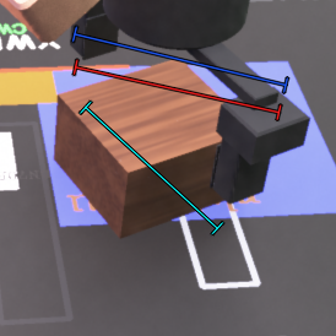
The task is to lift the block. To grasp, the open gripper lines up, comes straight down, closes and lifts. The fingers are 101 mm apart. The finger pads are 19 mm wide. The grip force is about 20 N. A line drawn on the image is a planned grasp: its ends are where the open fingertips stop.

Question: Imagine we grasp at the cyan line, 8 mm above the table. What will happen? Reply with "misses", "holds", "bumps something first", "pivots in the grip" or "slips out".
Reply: holds
